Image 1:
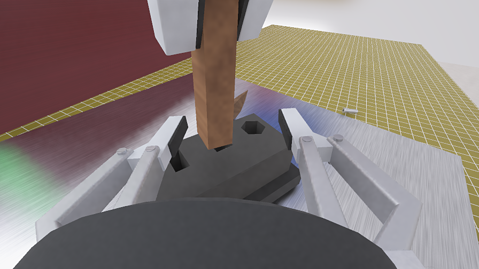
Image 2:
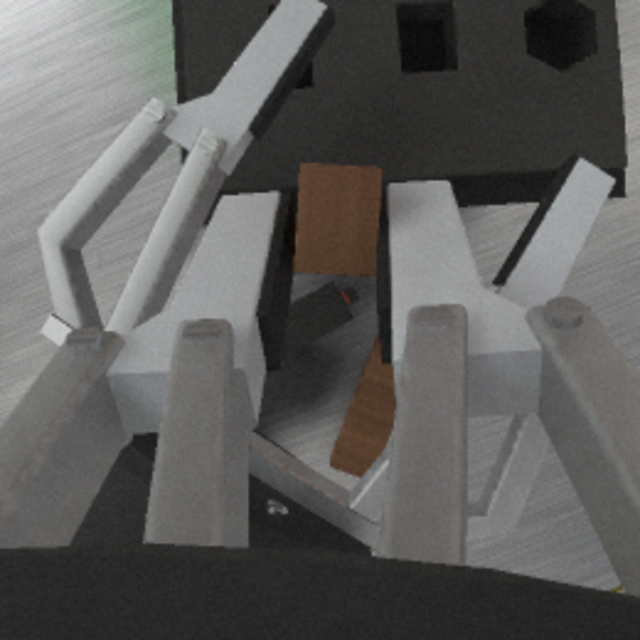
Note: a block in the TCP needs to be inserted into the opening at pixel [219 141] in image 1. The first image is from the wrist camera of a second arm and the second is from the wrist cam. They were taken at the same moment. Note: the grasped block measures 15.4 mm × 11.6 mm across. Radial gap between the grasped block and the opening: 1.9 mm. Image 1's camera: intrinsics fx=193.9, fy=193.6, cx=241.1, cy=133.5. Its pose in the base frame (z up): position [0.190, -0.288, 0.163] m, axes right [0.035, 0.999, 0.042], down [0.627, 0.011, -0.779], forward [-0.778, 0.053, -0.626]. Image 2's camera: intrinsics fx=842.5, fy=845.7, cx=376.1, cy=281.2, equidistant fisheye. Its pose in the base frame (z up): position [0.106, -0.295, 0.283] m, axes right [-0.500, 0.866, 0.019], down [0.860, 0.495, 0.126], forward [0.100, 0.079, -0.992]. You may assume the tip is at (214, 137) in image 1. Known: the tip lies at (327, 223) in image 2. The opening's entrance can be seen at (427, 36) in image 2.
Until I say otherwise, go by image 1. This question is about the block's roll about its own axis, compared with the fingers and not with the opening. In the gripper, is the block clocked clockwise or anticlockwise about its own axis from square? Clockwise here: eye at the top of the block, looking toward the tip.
clockwise
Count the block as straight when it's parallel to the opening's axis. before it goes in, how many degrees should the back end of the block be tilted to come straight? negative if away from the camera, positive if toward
+5°
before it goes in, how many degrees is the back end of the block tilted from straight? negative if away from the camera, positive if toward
-5°
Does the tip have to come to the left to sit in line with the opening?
no
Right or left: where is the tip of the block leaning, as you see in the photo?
left
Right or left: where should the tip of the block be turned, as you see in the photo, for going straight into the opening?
right
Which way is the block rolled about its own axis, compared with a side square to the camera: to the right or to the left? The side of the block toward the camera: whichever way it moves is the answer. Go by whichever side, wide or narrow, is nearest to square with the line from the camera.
right
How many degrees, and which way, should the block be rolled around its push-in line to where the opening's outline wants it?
8° counterclockwise.
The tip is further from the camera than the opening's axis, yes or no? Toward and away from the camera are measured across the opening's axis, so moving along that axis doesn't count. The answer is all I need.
no
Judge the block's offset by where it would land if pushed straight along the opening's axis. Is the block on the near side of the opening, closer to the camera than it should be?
Yes
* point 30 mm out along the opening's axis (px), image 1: (217, 111)
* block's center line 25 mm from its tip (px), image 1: (213, 87)
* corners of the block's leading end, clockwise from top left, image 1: (197, 132), (219, 127), (232, 143), (208, 150)
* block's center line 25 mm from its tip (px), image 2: (330, 222)
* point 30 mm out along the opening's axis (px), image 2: (437, 16)
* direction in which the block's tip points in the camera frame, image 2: [-0.08, -0.06, 0.99]
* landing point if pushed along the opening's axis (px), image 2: (334, 212)
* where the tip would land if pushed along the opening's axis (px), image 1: (217, 197)
